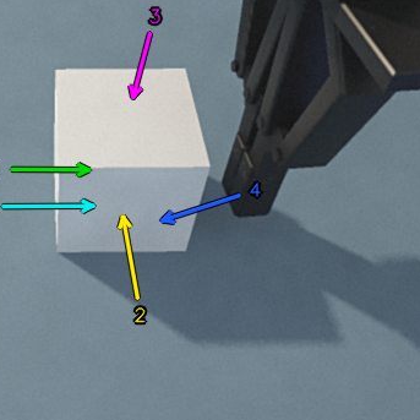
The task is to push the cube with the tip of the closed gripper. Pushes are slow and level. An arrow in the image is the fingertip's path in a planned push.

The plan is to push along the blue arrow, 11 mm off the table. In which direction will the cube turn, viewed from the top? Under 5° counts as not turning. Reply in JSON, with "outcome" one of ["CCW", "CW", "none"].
{"outcome": "CW"}
